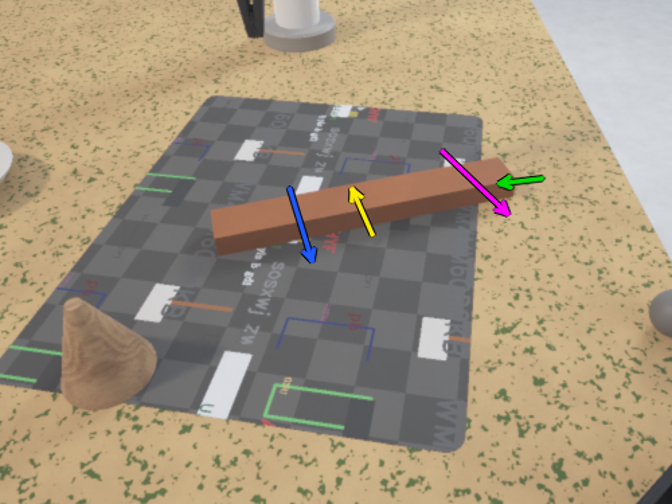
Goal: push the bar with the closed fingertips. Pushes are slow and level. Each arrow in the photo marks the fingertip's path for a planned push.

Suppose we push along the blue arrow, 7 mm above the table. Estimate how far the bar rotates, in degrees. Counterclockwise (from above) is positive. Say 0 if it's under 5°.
32

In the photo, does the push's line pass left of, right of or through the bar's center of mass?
Left of it

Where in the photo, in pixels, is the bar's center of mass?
(368, 203)

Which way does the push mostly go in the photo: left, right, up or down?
down
